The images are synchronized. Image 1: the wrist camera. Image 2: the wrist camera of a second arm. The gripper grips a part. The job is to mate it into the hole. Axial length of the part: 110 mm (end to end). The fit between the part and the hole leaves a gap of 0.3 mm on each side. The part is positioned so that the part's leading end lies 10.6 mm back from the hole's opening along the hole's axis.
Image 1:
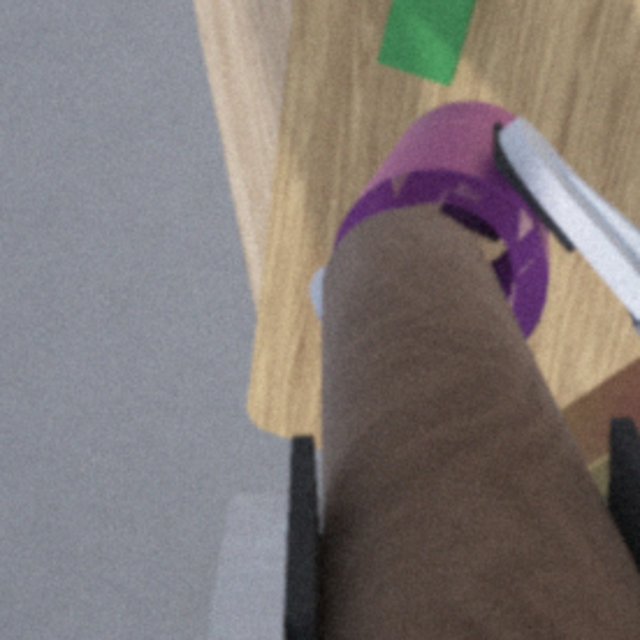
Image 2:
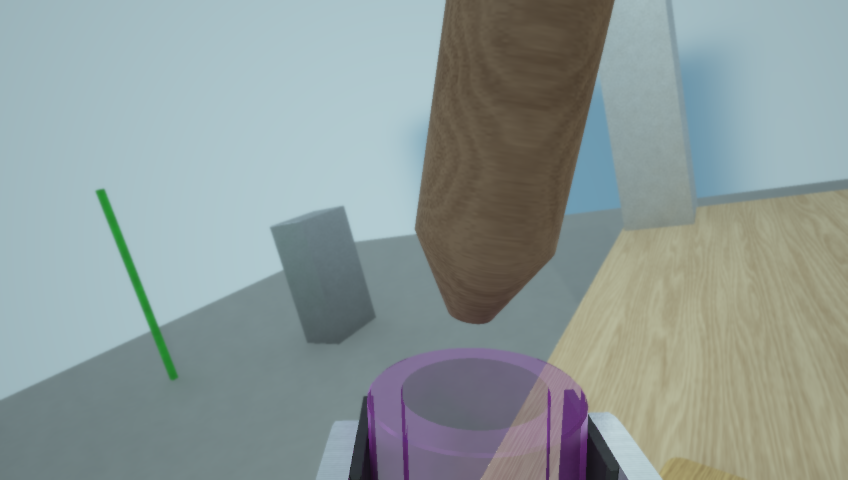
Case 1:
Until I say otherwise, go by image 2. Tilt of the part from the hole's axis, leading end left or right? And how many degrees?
Left, 10.0°

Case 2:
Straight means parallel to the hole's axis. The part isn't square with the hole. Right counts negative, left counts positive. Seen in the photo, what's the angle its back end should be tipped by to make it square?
10.0°

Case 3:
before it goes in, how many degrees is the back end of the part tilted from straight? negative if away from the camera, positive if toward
+7.0°

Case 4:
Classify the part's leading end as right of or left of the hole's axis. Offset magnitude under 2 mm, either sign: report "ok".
ok

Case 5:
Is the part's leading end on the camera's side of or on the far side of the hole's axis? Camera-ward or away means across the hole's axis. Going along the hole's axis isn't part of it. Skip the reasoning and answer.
Far side
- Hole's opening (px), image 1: (437, 275)
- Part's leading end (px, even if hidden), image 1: (400, 258)
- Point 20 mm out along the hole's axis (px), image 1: (422, 320)
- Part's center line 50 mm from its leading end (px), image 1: (433, 406)
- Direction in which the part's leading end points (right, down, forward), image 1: [-0.02, -0.16, 0.99]
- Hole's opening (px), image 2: (474, 388)
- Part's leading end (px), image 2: (470, 313)
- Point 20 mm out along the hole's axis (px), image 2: (473, 271)
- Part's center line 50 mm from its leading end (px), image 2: (526, 9)
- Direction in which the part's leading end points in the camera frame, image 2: [-0.14, 0.95, 0.29]
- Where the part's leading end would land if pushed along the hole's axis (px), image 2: (470, 368)
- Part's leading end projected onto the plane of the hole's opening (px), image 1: (409, 238)

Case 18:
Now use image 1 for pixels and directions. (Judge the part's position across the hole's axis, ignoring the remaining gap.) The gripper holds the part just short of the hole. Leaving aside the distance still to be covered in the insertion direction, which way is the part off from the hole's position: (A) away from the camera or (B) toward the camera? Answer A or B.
B

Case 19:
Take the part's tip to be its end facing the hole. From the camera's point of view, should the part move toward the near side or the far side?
Toward the far side.

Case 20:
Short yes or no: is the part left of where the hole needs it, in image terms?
Yes
